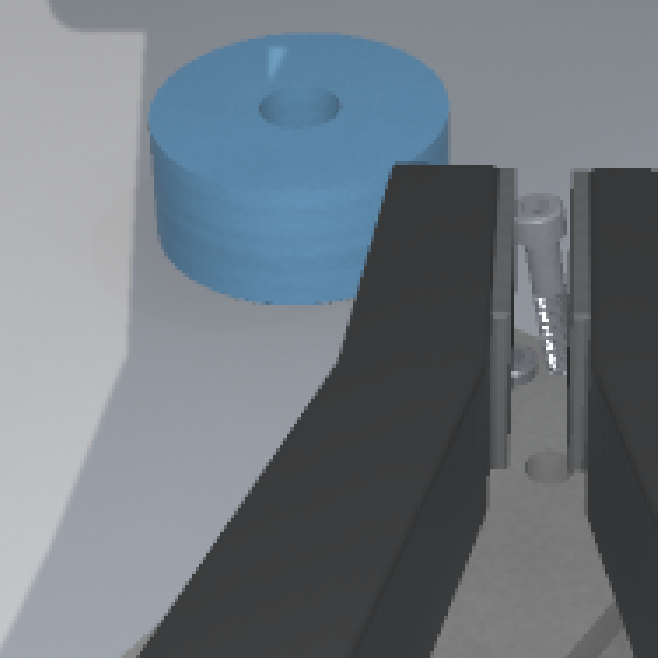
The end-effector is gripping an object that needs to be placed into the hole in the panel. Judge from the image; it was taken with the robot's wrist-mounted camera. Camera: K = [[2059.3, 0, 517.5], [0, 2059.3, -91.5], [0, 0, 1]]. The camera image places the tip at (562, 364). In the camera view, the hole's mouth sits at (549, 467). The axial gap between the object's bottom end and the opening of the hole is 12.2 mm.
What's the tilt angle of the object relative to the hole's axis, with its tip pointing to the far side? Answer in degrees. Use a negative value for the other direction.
-2

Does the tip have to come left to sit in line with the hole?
yes

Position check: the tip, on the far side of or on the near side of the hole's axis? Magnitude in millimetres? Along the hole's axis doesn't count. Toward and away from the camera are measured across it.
0.8 mm to the near side

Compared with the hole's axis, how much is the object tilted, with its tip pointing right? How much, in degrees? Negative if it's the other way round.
9

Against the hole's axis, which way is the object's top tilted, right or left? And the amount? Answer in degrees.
9° left
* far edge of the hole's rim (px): (550, 450)
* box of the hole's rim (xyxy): [524, 450, 574, 484]
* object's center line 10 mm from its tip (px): (546, 268)
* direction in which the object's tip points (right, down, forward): [0.14, 0.90, 0.41]
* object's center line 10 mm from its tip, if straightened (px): (564, 269)
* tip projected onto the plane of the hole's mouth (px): (559, 473)
